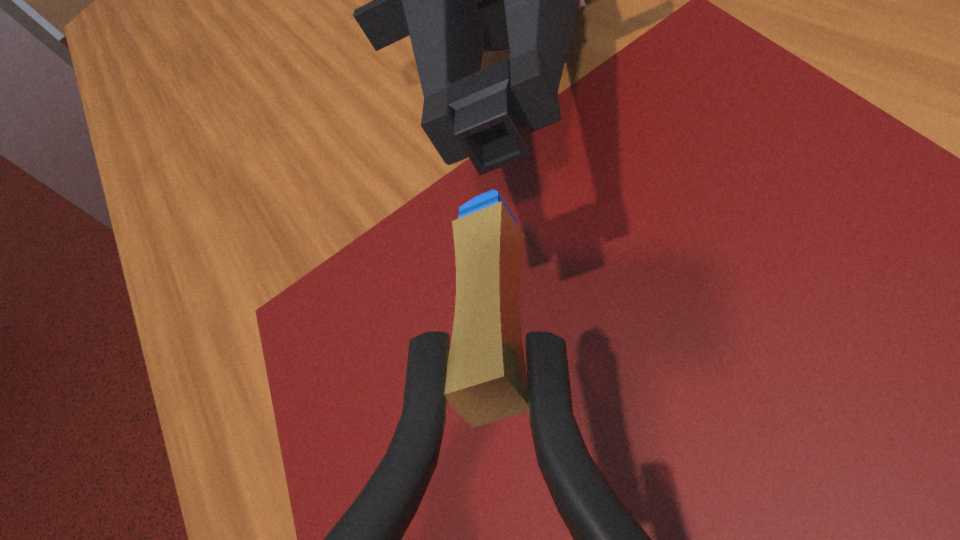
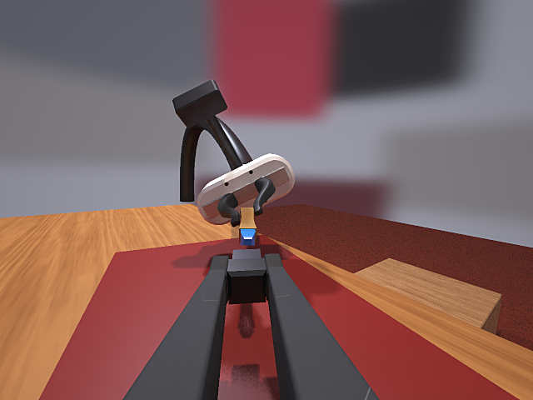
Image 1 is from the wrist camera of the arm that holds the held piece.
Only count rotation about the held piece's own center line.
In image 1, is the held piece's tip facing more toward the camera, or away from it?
away

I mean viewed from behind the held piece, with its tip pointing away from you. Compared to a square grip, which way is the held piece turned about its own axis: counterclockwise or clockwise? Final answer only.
counterclockwise

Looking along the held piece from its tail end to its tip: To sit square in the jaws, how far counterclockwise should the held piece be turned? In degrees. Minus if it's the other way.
-28

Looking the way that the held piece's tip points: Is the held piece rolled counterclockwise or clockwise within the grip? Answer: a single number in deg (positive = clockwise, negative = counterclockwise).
-28

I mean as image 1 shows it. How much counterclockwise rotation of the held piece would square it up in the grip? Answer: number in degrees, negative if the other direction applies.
-28
